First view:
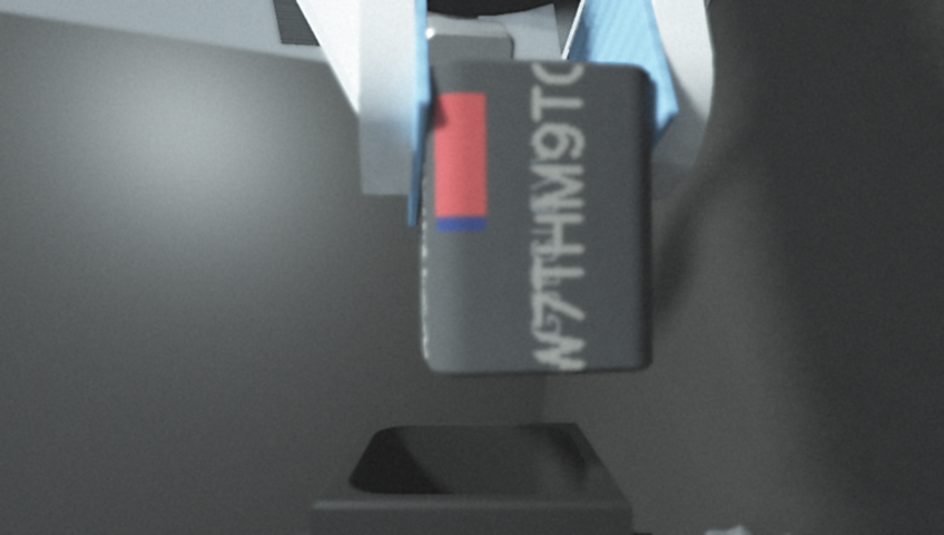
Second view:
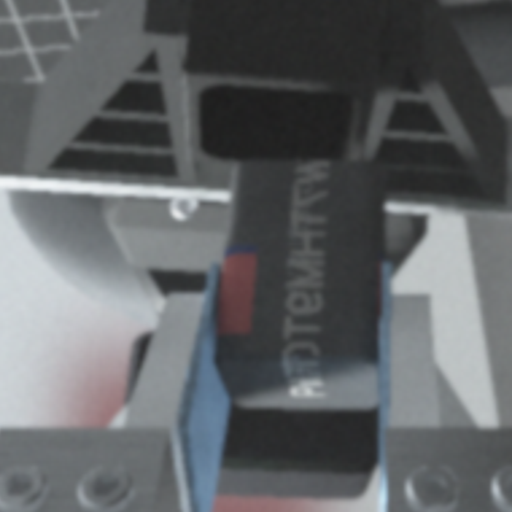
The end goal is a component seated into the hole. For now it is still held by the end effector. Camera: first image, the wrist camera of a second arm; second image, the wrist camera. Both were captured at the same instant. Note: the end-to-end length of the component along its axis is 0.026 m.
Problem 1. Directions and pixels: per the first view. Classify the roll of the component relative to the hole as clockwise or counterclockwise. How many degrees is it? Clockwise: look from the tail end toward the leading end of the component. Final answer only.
counterclockwise, 8 degrees
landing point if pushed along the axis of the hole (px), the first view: [525, 453]
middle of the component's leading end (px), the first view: [525, 358]
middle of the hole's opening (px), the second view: [277, 127]
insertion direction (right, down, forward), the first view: [0.00, 1.00, 0.01]
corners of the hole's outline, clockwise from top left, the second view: [197, 81], [363, 93], [348, 168], [199, 158]
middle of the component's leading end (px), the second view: [312, 192]
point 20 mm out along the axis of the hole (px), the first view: [472, 251]
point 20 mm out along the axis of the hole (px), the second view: [268, 263]

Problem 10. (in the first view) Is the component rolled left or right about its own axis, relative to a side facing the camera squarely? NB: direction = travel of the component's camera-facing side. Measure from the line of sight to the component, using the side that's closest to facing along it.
right
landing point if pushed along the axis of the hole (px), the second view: [316, 130]
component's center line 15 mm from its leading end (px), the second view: [306, 298]
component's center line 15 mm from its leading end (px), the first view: [524, 205]
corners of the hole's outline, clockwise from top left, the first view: [379, 425], [564, 425], [604, 494], [339, 494]
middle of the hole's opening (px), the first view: [472, 453]

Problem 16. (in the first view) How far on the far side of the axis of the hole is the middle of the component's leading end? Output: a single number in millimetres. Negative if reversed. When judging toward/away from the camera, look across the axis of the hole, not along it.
0.3

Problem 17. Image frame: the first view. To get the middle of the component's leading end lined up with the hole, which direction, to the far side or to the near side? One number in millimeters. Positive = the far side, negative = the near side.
-0.3
